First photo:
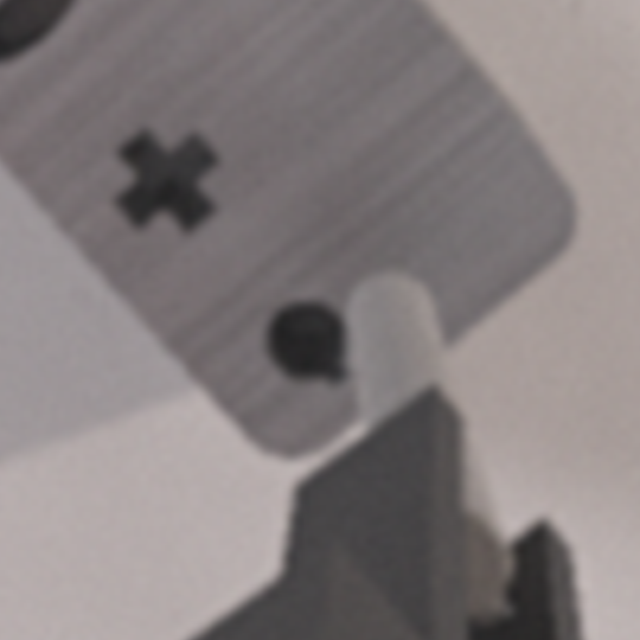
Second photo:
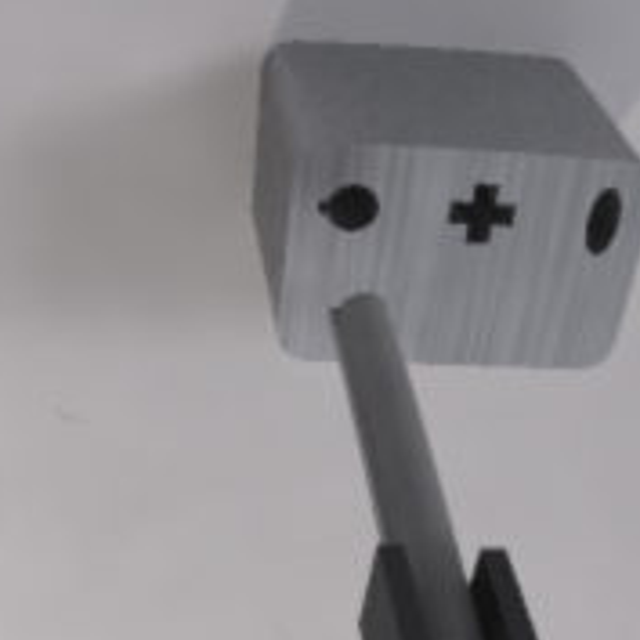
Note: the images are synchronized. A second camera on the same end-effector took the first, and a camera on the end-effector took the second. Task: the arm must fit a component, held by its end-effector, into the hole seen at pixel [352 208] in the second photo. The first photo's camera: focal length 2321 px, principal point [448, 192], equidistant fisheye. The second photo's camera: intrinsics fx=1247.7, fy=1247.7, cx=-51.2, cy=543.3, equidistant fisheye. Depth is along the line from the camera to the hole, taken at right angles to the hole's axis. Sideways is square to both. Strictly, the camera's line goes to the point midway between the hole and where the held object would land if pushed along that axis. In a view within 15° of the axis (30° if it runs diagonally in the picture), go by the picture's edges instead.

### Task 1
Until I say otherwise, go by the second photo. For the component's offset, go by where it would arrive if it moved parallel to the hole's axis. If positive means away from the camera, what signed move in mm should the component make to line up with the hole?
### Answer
-11.0 mm

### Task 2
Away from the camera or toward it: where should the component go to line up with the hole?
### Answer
Toward it

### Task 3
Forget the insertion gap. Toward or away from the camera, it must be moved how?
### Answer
Toward the camera

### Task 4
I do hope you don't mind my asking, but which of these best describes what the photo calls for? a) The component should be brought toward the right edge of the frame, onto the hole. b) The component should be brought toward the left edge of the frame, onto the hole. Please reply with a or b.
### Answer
a

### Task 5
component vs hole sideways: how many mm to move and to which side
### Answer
4.3 mm, right
